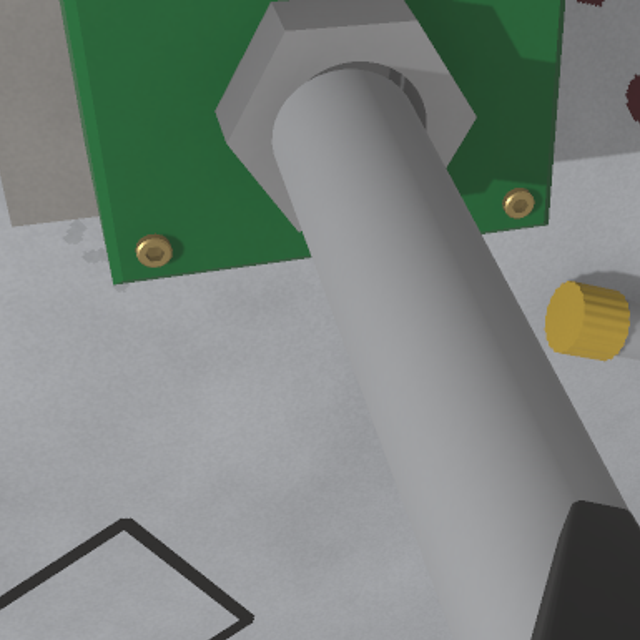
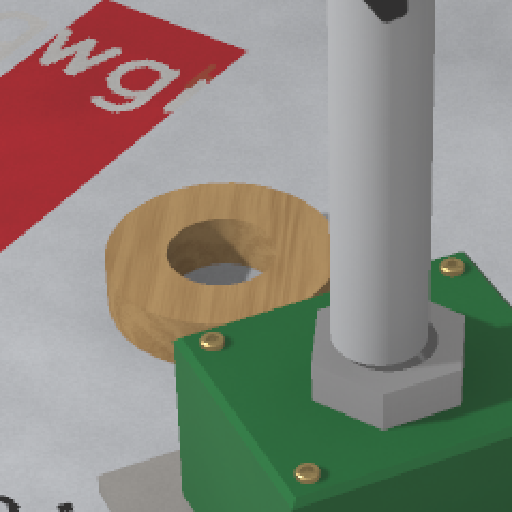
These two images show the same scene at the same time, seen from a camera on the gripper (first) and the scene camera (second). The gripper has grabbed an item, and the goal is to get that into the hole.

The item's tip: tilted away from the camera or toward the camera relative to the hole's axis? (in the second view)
Away
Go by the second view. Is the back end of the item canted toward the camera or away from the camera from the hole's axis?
Toward
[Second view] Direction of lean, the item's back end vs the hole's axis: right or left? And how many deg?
Right, 0.5 deg
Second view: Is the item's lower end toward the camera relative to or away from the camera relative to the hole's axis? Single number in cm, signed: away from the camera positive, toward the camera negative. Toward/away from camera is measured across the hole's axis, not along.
-0.04
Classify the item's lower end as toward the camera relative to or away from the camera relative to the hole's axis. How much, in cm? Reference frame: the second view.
Toward, 0.04 cm
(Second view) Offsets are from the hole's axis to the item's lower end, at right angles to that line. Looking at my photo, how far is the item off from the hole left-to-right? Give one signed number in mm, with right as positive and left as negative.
-1.6 mm
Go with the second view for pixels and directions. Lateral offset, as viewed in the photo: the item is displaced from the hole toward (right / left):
Left
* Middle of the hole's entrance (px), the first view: (355, 130)
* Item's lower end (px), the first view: (345, 136)
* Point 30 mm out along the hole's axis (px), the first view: (425, 265)
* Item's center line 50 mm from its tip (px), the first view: (469, 409)
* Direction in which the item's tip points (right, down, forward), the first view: [-0.35, -0.64, 0.68]
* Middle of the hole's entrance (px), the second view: (388, 339)
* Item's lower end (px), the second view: (379, 333)
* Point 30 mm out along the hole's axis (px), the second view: (388, 202)
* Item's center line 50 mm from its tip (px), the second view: (380, 103)
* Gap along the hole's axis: 0.18 cm
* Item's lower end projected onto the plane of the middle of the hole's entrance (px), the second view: (379, 341)
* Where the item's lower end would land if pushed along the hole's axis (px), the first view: (342, 129)
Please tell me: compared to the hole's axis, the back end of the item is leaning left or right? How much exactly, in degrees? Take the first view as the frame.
Left, 1.2 deg
